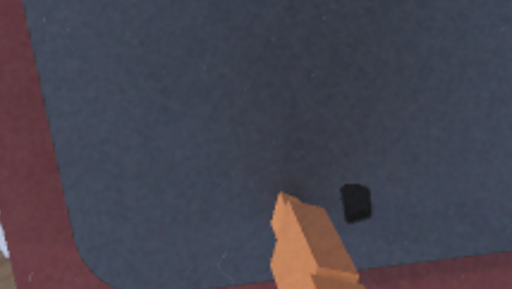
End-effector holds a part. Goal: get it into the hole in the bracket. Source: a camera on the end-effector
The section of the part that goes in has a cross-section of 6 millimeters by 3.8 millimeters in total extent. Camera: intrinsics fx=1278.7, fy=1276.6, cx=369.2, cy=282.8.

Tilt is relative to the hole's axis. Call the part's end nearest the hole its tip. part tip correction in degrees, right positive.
8
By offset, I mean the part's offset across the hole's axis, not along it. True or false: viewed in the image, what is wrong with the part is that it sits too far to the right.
False
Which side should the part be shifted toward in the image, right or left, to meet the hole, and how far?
Right, 12.1 mm
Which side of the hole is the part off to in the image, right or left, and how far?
Left, 12.1 mm
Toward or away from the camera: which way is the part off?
Away from the camera
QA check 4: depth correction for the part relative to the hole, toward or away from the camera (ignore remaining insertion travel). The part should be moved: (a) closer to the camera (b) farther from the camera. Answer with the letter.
a
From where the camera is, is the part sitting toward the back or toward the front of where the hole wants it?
back
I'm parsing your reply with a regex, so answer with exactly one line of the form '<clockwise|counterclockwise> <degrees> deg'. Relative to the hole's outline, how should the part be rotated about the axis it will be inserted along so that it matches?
counterclockwise 23 deg
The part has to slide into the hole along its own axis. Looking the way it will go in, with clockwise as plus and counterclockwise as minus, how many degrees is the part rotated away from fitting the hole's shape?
+23°
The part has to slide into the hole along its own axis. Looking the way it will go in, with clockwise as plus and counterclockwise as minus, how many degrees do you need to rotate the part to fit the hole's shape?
-23°
